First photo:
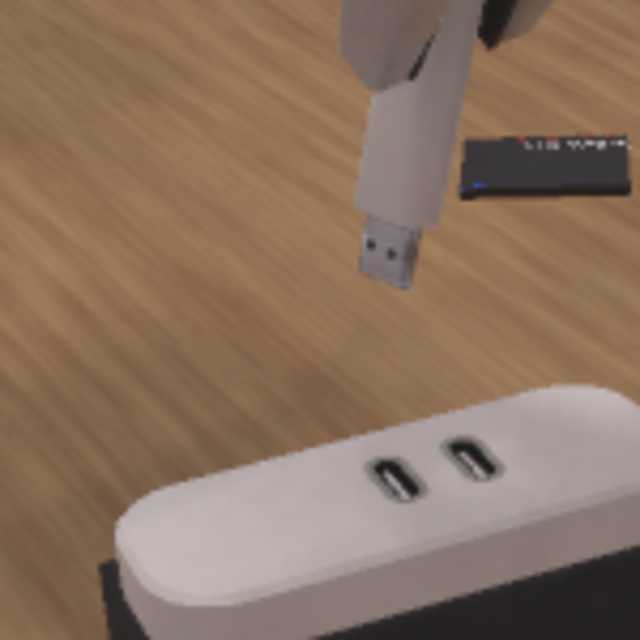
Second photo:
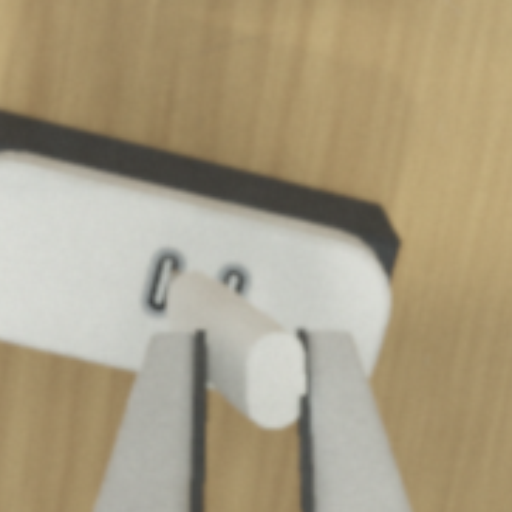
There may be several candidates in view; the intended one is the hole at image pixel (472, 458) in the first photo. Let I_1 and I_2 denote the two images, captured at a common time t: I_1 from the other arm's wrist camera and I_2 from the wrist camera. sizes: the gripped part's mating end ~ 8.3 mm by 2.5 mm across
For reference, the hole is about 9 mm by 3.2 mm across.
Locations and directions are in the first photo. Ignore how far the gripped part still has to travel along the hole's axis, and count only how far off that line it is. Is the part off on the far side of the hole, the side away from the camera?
Yes

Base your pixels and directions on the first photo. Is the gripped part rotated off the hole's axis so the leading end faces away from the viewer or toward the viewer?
Toward

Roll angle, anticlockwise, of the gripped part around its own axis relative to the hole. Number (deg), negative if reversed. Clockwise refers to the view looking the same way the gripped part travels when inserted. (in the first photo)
+15

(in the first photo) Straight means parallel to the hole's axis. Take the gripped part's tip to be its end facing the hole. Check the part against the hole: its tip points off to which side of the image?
Left

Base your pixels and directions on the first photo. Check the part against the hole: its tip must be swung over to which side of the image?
Right
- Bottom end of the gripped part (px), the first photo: (383, 279)
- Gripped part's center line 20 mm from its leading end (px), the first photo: (418, 94)
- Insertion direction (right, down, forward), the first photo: [0.07, 0.76, 0.65]
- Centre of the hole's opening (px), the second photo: (228, 298)
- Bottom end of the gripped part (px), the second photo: (176, 300)
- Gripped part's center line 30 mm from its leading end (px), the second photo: (255, 363)
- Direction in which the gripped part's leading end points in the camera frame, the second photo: [-0.36, -0.14, 0.92]
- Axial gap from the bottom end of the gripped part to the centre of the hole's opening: 2.3 cm
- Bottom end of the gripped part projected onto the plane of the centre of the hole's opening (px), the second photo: (180, 254)
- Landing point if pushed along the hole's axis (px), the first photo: (391, 457)

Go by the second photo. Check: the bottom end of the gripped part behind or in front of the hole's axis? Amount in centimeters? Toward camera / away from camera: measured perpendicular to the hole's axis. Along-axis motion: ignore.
In front, 0.7 cm

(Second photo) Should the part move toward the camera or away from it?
away

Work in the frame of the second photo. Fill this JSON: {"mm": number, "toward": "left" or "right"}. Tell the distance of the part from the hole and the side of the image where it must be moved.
{"mm": 7, "toward": "right"}

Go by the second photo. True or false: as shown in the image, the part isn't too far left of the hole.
False
